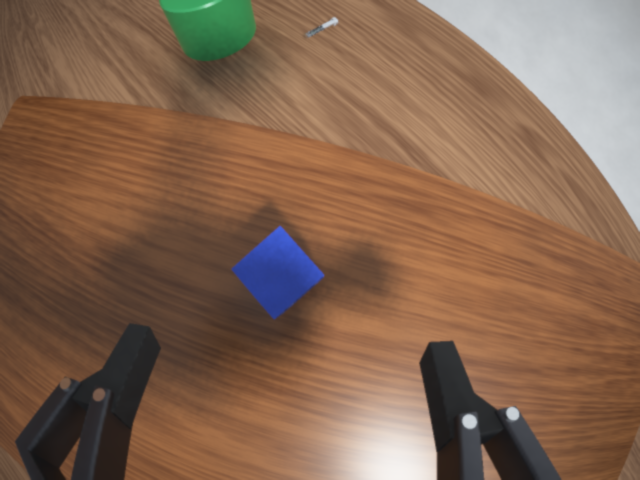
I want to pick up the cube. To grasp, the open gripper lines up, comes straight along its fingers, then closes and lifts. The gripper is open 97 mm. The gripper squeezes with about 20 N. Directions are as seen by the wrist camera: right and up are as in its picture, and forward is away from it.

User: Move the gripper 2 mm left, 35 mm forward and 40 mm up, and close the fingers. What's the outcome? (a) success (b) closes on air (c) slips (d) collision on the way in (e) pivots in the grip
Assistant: c

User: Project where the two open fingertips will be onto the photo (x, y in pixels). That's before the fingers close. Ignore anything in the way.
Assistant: (184, 231) and (397, 239)

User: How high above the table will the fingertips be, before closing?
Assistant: 27 mm
